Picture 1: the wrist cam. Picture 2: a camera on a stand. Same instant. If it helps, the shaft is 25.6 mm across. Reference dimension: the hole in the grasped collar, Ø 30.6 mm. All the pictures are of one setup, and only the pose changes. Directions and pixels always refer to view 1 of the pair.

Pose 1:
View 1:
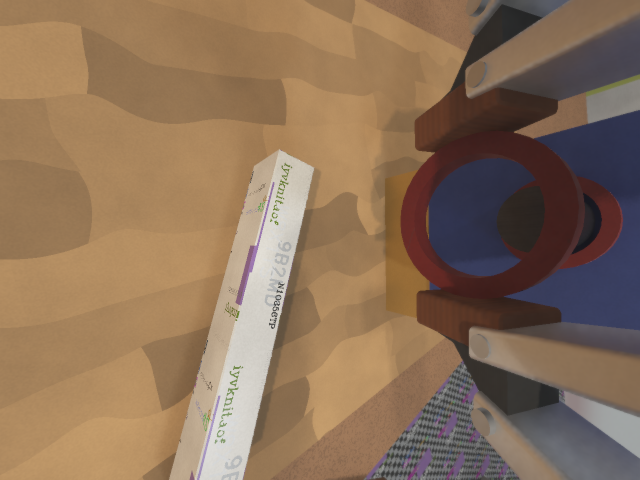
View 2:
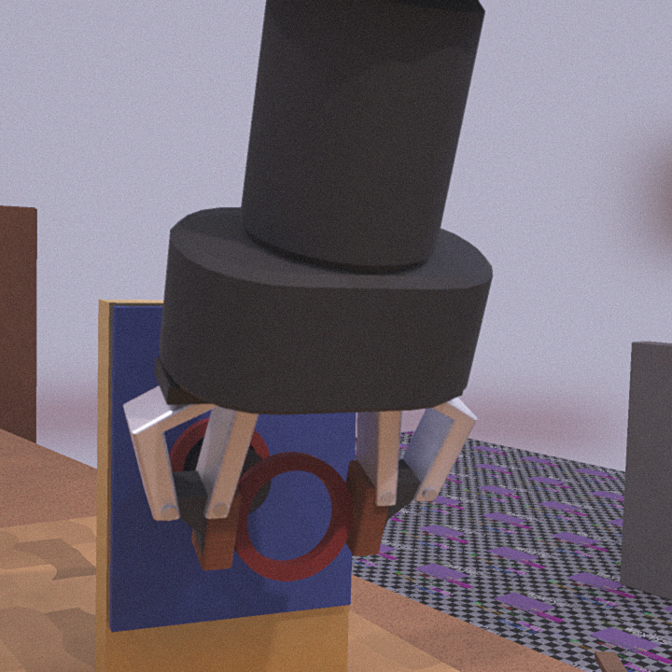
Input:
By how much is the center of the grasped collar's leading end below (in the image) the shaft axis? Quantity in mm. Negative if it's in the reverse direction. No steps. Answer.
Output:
2.1
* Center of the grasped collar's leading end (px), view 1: (478, 217)
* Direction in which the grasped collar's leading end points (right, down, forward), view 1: [0.80, 0.00, 0.60]
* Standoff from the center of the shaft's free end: 49.7 mm

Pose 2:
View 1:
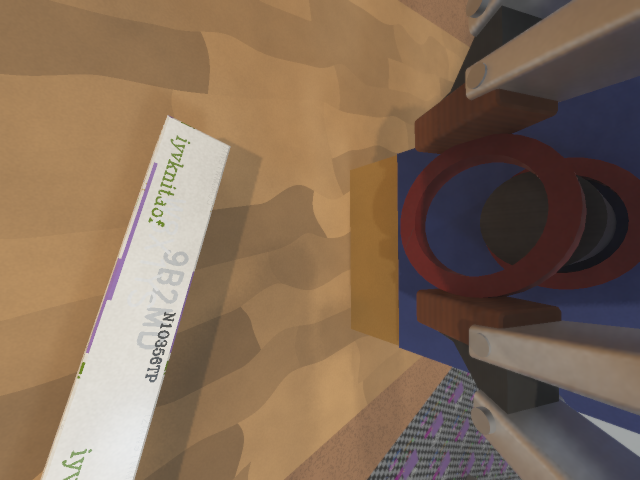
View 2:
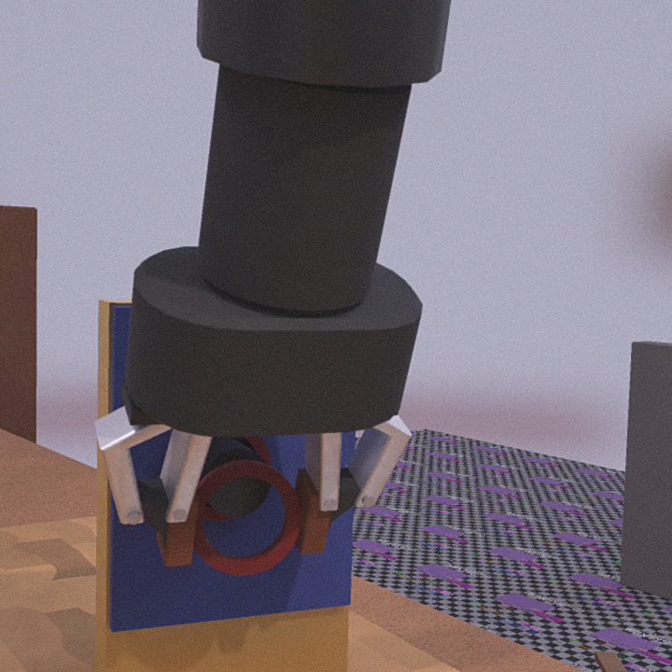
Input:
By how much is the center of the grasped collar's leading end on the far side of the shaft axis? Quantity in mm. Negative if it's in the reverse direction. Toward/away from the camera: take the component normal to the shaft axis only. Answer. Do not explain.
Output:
9.7
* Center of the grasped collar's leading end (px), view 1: (479, 219)
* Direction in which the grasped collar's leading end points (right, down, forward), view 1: [0.76, 0.14, 0.63]
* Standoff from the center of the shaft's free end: 8.4 mm

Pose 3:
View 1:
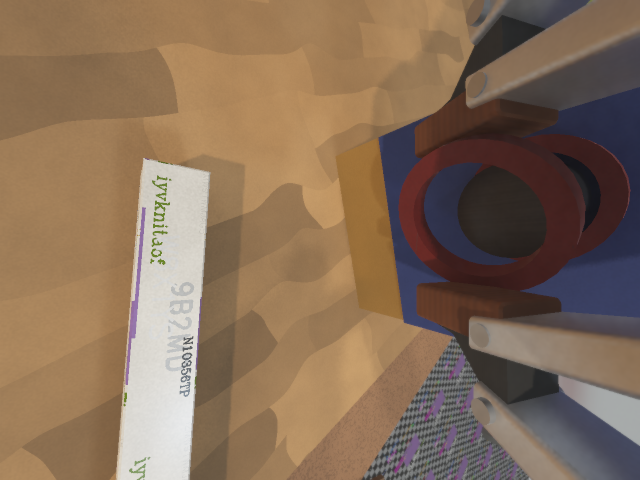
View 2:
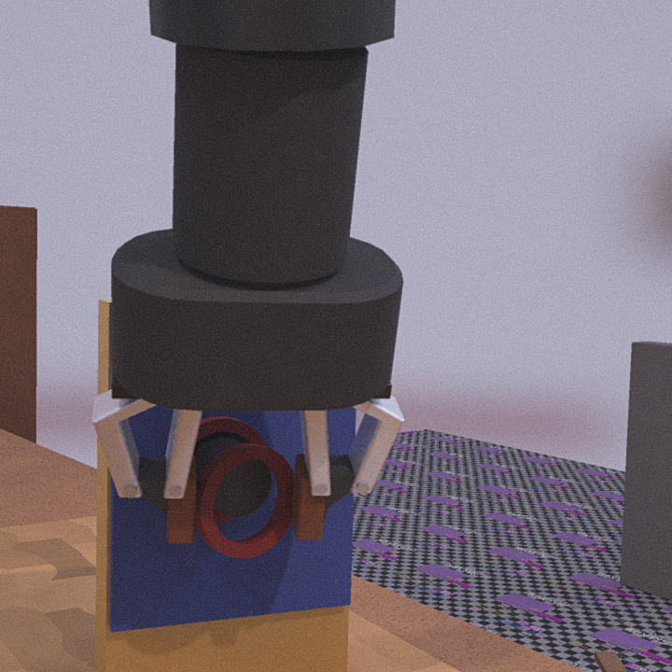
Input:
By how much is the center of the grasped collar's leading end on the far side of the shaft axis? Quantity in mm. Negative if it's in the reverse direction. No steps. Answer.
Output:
3.9
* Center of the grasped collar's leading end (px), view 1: (478, 214)
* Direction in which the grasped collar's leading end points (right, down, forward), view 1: [0.71, -0.44, 0.55]
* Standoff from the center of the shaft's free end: 6.7 mm

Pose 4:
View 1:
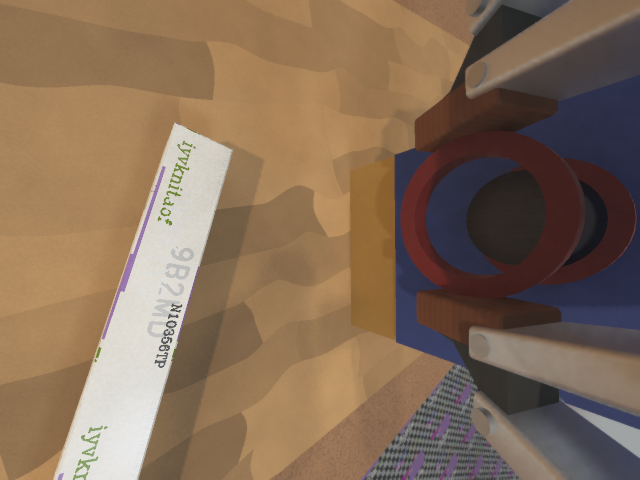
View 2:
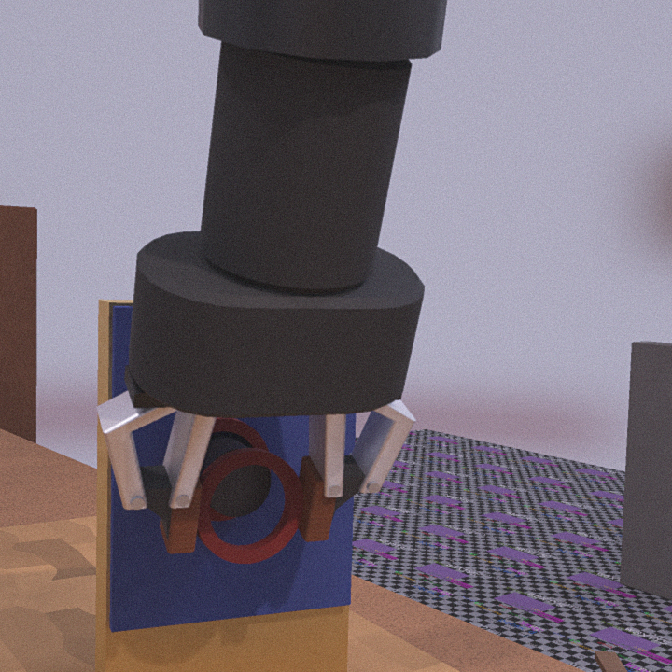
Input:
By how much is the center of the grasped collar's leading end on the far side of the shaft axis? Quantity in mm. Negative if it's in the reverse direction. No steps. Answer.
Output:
5.1
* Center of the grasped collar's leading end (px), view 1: (478, 217)
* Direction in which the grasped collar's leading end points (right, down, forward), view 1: [0.79, -0.05, 0.61]
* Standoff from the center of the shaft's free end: 10.0 mm

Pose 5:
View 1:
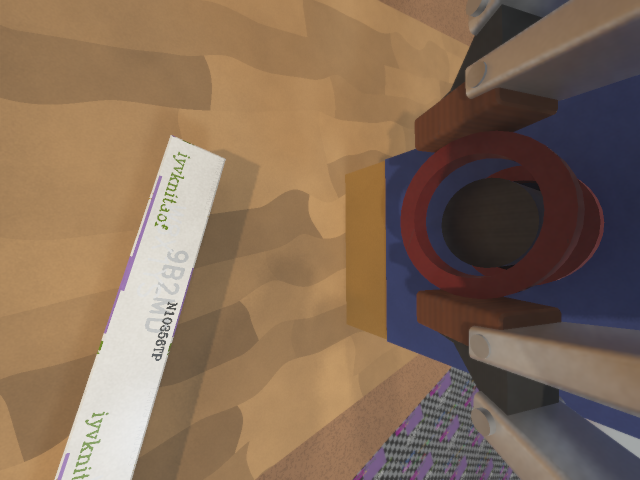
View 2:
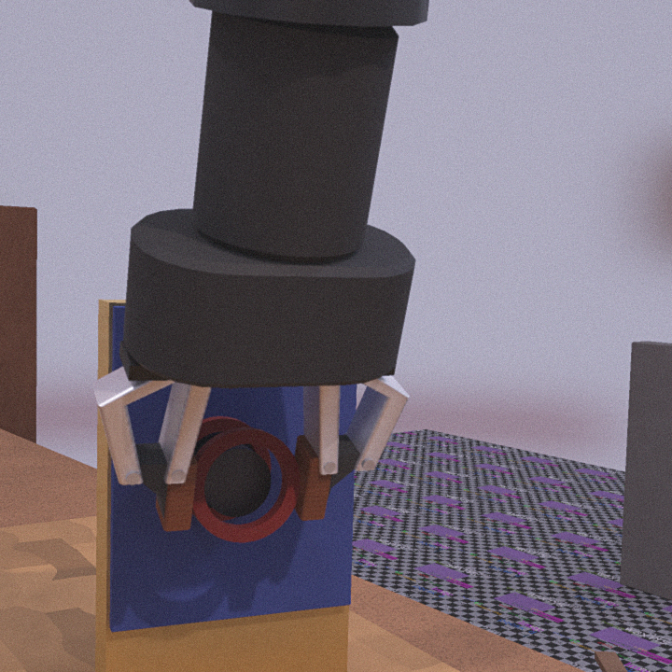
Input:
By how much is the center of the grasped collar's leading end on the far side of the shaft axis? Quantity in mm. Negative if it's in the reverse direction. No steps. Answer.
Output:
-1.7
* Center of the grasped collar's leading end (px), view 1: (477, 217)
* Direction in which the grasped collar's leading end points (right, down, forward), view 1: [0.80, 0.00, 0.59]
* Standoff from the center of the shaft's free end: 7.7 mm
